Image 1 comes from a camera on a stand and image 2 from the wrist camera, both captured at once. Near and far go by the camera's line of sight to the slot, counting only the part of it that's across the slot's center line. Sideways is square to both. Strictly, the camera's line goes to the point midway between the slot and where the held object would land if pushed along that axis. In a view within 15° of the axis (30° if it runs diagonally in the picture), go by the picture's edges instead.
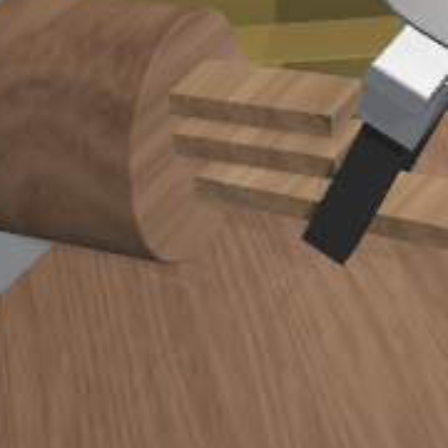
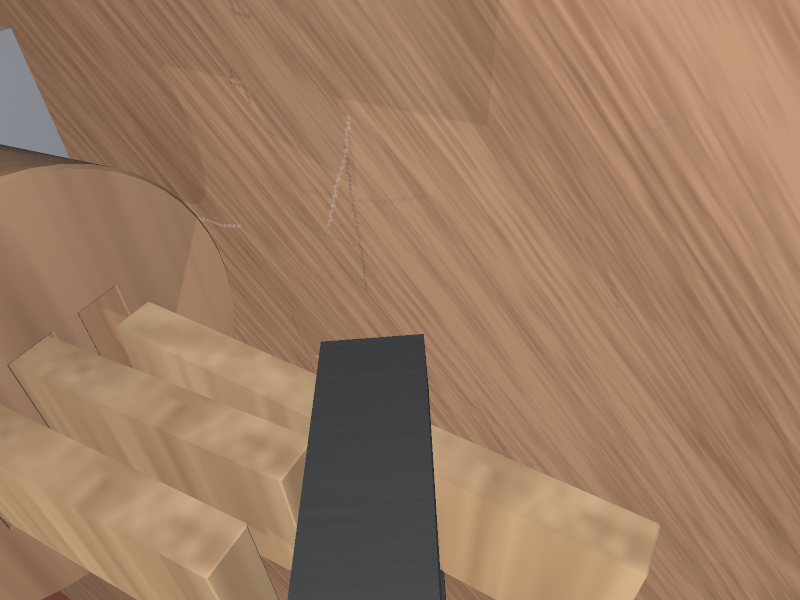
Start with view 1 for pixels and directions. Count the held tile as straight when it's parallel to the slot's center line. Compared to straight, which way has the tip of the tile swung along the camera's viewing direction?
Away from the camera
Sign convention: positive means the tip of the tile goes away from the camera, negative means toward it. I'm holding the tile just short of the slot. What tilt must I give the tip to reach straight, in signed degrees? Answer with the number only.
-5.3
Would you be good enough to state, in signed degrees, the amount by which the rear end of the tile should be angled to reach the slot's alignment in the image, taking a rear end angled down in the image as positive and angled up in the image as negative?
-1.7°
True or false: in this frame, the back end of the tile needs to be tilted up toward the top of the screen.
True
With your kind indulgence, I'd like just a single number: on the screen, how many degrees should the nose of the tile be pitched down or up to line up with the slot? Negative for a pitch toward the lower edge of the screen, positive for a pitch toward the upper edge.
-1.7°
